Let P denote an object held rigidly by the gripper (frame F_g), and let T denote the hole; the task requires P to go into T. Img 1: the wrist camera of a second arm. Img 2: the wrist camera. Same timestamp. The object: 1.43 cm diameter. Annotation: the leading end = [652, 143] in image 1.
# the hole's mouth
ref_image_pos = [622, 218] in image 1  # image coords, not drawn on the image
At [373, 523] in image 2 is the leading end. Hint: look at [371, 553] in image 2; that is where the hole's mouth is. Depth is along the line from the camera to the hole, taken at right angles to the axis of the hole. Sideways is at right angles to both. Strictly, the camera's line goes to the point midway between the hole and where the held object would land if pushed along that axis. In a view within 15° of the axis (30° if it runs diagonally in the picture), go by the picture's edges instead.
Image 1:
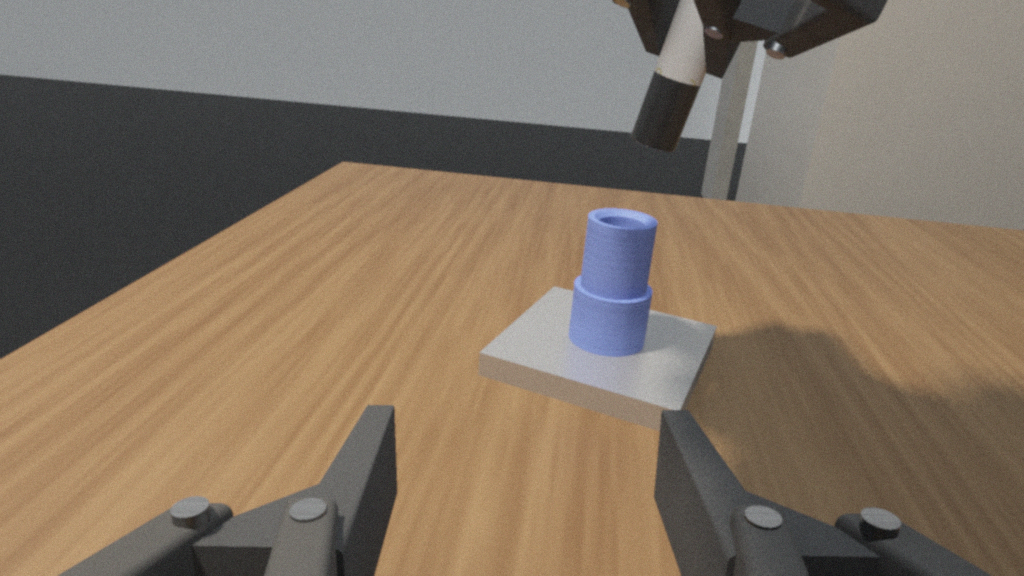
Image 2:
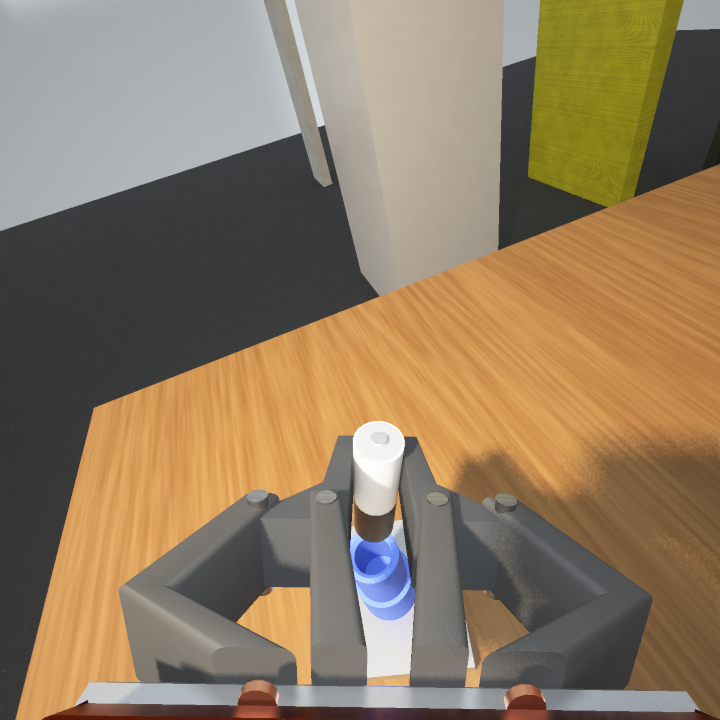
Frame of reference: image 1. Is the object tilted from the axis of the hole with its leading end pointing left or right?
left

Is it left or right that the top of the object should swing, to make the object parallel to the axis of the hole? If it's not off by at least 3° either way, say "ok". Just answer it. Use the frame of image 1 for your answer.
left

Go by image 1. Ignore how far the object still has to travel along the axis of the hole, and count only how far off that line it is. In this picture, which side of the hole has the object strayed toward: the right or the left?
It has strayed toward the right.

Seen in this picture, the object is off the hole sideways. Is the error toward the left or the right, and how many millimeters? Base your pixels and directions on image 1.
Toward the right, 6 mm

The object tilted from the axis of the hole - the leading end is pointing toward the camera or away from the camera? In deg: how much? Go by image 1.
away, 3.2°

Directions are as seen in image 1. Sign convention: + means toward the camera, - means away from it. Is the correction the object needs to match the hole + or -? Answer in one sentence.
The correction is -.

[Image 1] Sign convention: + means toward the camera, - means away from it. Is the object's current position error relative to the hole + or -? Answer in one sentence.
The error is +.
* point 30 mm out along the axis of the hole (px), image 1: [635, 125]
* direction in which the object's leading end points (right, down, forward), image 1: [-0.26, 0.85, 0.46]
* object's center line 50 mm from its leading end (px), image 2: [378, 440]
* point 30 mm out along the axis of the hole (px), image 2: [355, 520]
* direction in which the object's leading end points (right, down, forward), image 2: [-0.01, 0.73, 0.68]
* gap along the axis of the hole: 25 mm
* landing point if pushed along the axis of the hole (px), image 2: [385, 550]
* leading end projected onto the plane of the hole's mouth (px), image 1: [640, 221]

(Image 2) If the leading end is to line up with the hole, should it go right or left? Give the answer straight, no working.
left
